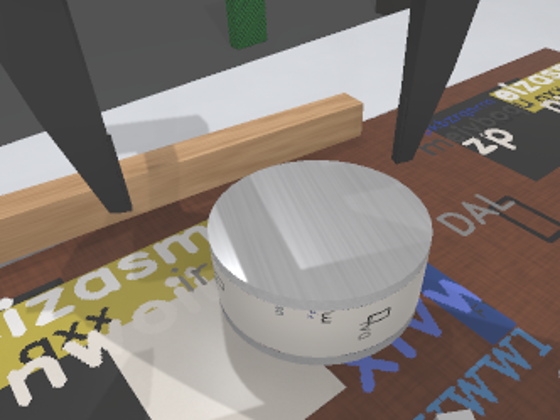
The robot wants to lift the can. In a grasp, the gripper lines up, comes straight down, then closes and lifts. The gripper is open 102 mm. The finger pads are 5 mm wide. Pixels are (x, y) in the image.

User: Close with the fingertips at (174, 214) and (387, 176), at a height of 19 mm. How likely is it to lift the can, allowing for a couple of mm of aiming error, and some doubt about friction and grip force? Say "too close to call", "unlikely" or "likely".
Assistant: unlikely
